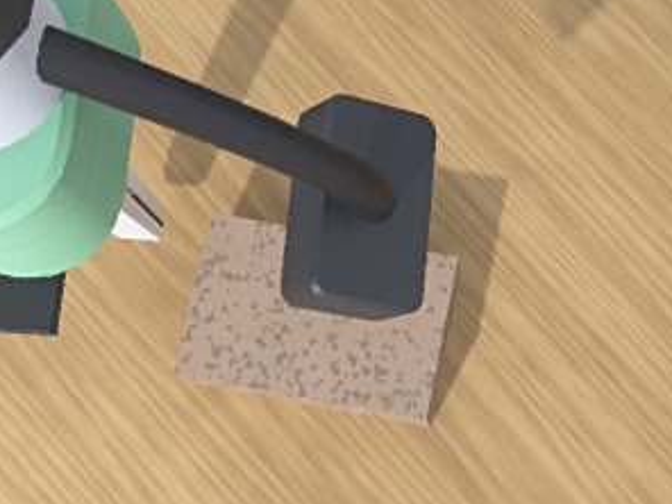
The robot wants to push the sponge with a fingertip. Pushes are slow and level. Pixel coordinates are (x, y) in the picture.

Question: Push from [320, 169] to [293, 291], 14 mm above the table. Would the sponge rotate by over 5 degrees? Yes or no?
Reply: Yes

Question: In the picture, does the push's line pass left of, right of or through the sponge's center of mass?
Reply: Left of it

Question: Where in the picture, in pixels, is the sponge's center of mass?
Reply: [321, 320]
